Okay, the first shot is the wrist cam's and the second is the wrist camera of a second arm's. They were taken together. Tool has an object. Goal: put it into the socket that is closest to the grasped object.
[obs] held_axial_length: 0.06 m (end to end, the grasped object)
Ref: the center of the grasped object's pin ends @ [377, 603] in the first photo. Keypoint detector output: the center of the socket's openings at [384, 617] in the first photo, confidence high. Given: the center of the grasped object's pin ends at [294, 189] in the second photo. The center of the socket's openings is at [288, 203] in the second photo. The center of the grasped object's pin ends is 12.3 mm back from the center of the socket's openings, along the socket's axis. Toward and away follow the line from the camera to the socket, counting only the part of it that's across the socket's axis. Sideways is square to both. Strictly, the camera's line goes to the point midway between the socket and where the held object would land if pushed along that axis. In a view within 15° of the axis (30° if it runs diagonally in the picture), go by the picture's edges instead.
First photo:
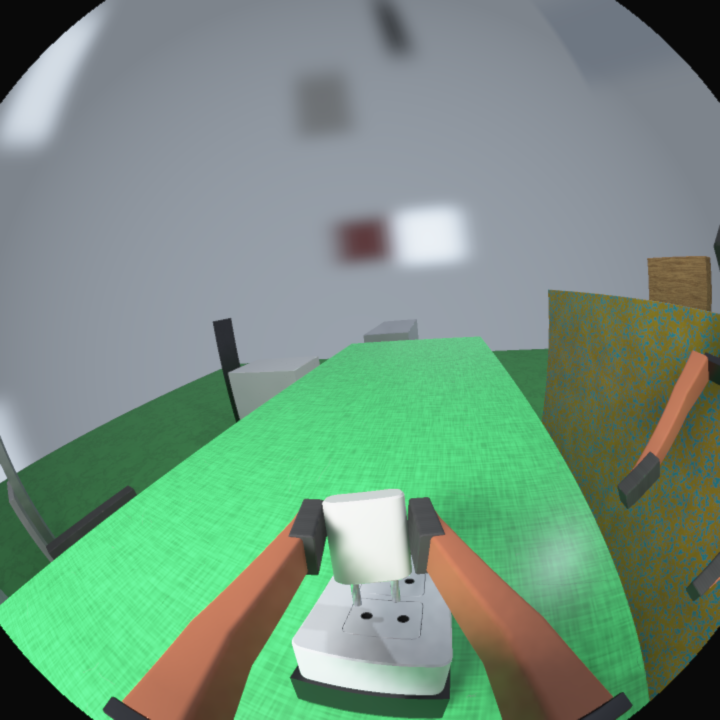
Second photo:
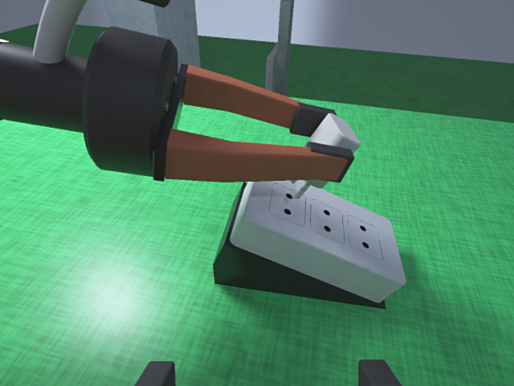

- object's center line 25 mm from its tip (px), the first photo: [371, 563]
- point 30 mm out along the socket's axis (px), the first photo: [384, 577]
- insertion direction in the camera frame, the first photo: [0.04, 0.99, -0.11]
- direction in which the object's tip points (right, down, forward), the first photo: [0.12, 0.96, -0.25]
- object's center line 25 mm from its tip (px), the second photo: [313, 166]
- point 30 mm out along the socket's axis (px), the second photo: [306, 176]
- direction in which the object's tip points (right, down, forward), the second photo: [-0.51, 0.69, 0.51]
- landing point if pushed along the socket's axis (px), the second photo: [287, 200]
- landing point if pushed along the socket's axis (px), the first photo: [377, 618]

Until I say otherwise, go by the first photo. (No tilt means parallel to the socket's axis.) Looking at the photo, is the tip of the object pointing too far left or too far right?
It's pointing too far right.

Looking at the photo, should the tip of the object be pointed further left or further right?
It should be pointed further left.

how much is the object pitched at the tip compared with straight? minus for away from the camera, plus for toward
+8°

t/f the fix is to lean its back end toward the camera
true

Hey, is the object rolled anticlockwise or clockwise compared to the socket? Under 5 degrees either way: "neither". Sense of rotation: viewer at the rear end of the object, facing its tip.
anticlockwise

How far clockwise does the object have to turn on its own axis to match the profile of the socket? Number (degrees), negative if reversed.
13
